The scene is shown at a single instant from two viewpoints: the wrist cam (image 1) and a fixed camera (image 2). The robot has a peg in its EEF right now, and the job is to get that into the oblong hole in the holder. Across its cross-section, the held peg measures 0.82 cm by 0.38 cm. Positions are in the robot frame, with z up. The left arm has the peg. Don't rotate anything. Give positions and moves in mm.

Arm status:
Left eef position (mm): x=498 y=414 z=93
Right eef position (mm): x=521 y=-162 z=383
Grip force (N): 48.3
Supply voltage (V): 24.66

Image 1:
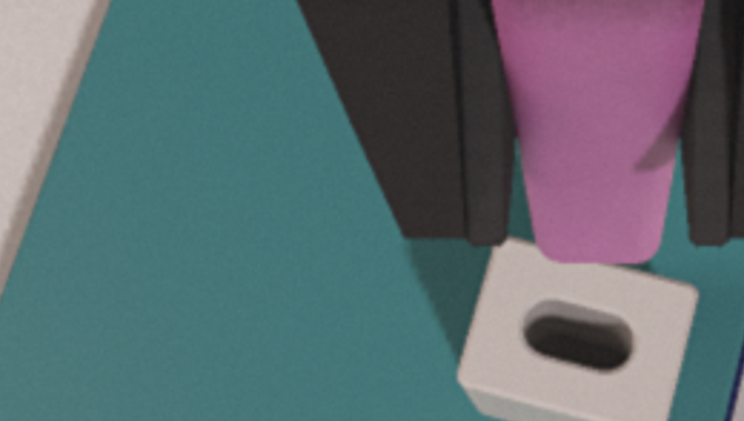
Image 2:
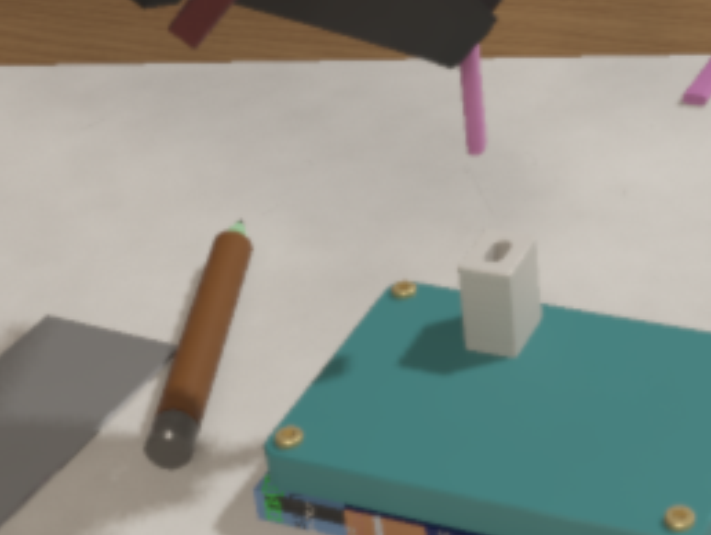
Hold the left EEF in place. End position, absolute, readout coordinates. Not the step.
x=498 y=414 z=93
